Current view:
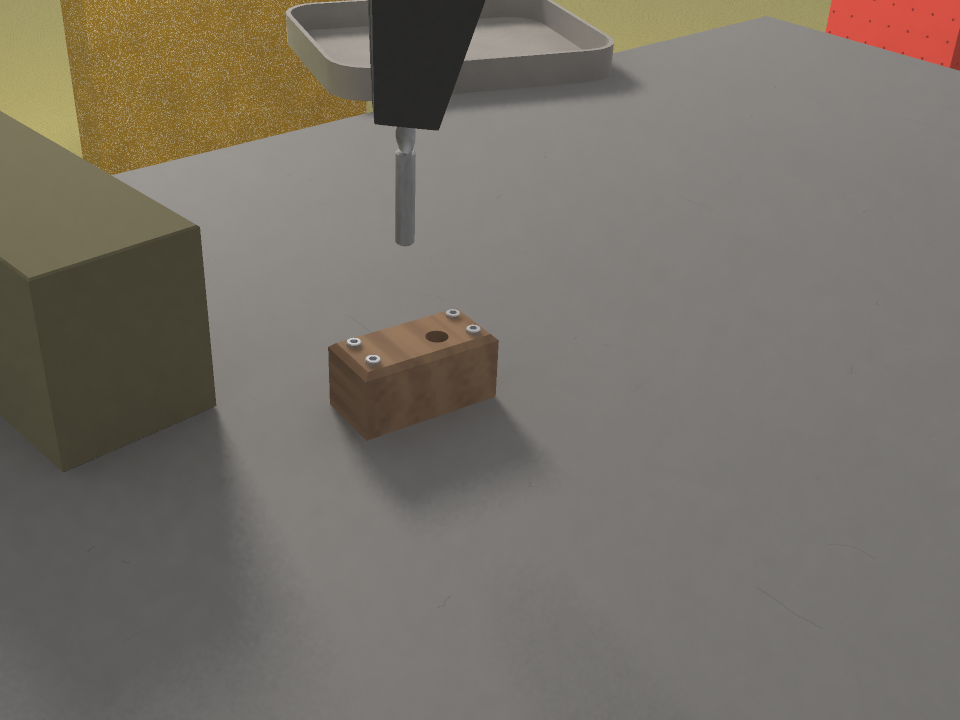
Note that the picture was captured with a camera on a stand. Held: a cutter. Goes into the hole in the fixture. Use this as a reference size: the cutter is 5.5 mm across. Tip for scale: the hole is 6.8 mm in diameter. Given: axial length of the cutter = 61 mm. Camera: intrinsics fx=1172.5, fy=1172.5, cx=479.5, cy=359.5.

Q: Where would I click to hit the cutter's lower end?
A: [404, 242]
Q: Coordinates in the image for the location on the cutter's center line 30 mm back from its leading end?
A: [405, 140]
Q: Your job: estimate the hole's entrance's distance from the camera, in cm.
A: 34.3 cm
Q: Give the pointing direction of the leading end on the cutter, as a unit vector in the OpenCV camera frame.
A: [-0.04, 0.85, 0.52]
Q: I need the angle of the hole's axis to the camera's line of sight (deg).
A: 60°
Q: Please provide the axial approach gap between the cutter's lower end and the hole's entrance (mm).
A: 30 mm
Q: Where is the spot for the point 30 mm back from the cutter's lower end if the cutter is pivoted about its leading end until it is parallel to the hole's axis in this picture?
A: [405, 140]
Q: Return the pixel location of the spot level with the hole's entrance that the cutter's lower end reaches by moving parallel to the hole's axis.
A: [404, 335]
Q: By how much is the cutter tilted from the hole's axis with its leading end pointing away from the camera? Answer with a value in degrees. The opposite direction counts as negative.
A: 0
